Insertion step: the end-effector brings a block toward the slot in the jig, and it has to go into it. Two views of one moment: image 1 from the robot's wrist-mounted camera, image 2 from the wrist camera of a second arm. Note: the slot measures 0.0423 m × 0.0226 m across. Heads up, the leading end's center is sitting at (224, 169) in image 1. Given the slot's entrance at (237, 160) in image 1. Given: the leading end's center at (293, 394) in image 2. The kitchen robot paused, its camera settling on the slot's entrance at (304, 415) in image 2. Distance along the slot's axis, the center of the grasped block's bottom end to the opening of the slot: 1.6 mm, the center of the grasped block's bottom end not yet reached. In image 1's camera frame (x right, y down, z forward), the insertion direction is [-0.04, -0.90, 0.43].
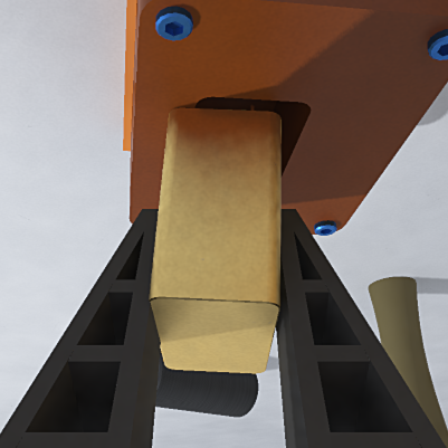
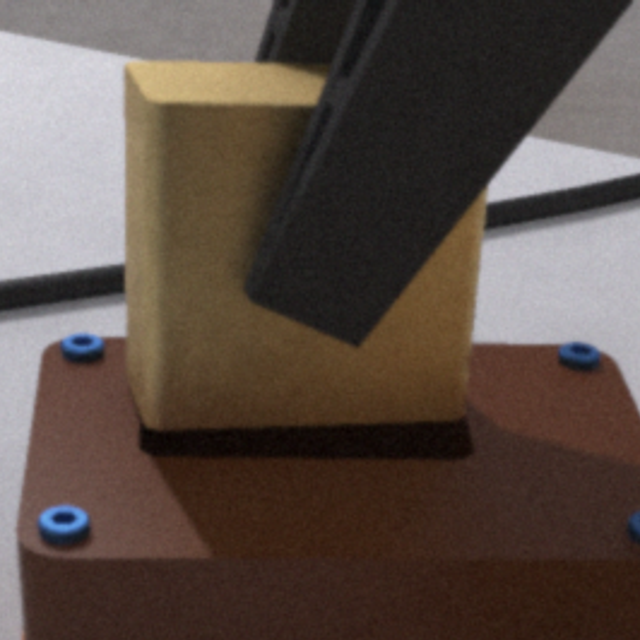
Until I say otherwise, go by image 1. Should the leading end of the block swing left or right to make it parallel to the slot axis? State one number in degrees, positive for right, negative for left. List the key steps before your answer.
Leading end at (224, 169)
30 mm back along its center line: (217, 297)
If it were straight, that would be at (231, 299)
The difference has a component of 14.0 px left
At about 5.09 px/mm, that's 14.0 / 5.09 = 2.8 mm
Its back end leans asin(2.8 / 30) = 5° that way, so its leading end points right
Answer: -5

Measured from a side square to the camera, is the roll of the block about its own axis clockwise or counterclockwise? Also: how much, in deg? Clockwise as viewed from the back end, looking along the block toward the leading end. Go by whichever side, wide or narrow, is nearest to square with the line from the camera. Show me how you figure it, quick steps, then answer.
Across its leading end, its midline runs from (174, 167) to (274, 172)
Square to the camera, that would run from (174, 167) to (273, 172)
So it's rolled about 1° counterclockwise
Answer: Counterclockwise, 1 degree

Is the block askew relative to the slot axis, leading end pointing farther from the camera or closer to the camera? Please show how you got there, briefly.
Leading end at (224, 169)
30 mm back along its center line: (217, 297)
If it were straight, that would be at (231, 299)
The difference has a component of 1.9 px closer to the camera
At about 1.79 px/mm, that's 1.9 / 1.79 = 1.1 mm
Its back end leans asin(1.1 / 30) = 2° that way, so its leading end points farther from the camera
Answer: Farther

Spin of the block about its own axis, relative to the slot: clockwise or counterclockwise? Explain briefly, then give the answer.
Across its leading end, its midline runs from (174, 167) to (274, 172)
Matched to the slot, that would run from (174, 163) to (272, 176)
So it's rolled about 9° counterclockwise
Answer: Counterclockwise
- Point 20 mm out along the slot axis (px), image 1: (242, 243)
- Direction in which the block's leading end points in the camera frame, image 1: [0.05, -0.89, 0.46]
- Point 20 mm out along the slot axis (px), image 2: (310, 269)
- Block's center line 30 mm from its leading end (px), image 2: (304, 159)
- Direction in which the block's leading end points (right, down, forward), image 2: [-0.07, 0.85, 0.52]
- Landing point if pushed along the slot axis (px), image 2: (293, 405)
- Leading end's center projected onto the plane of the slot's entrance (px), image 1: (223, 163)
